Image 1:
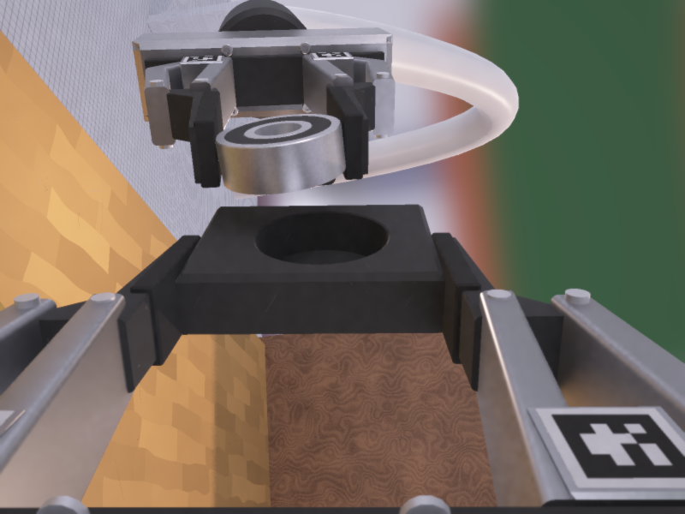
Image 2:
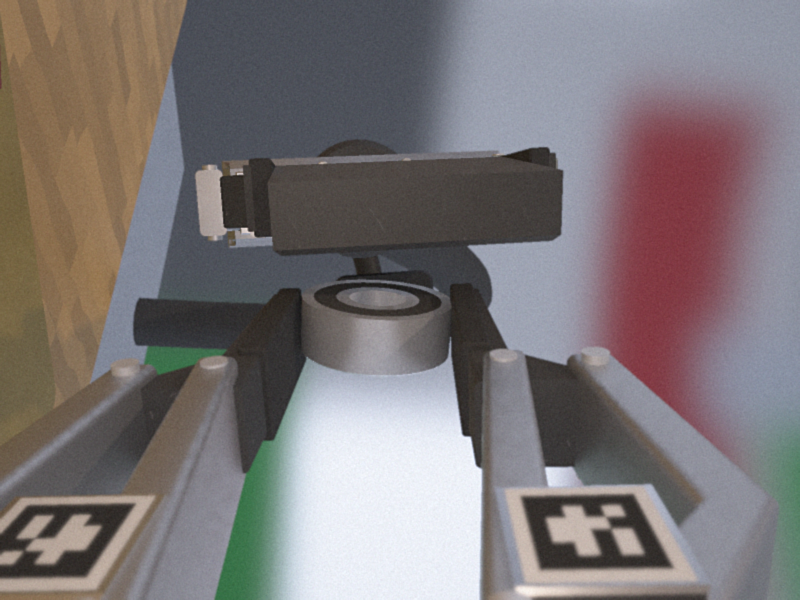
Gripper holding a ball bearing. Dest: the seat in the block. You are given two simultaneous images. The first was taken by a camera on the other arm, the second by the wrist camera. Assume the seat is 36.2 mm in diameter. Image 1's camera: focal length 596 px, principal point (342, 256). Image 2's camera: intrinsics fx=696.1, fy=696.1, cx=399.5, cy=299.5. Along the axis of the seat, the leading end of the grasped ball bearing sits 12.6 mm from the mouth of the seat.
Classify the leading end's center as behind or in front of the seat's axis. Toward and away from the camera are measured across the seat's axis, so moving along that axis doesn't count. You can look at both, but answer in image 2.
in front
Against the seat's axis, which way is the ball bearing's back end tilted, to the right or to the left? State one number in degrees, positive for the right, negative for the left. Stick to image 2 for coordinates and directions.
-5
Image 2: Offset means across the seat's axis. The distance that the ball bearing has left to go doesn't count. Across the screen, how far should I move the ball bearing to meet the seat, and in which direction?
8.9 mm to the right
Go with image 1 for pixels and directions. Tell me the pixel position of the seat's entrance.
(321, 234)
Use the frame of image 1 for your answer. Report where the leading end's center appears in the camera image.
(284, 172)
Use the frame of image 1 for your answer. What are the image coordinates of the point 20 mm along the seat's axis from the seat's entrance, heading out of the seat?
(319, 163)
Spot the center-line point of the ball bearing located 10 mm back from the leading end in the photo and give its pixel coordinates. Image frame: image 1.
(279, 138)
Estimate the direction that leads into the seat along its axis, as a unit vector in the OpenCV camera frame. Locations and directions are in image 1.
[0.02, 0.91, 0.42]
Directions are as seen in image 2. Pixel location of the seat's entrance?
(412, 231)
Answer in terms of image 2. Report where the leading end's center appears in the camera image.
(377, 297)
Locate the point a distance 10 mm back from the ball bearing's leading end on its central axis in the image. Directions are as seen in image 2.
(375, 338)
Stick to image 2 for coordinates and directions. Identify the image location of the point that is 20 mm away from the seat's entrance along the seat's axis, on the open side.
(414, 306)
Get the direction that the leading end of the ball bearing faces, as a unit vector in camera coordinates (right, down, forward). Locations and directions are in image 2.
[0.06, -0.96, -0.26]
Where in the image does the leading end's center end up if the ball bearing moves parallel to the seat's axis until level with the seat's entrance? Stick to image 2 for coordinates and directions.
(375, 244)
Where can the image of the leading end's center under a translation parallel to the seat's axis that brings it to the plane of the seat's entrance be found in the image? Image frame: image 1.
(287, 214)
